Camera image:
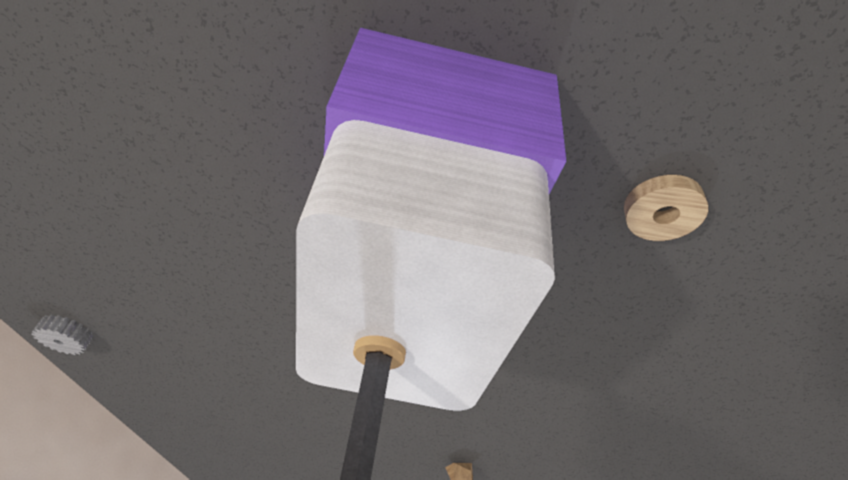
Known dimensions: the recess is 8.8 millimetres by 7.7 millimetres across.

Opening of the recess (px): [378, 357]
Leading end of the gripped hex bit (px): [378, 358]
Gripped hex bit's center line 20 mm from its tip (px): [365, 426]
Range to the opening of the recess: 15.0 cm
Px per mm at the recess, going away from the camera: 1.7
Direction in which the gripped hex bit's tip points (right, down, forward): [0.11, -0.74, 0.66]
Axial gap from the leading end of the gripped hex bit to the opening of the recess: 0 mm
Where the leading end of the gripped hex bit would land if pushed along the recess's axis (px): [378, 357]
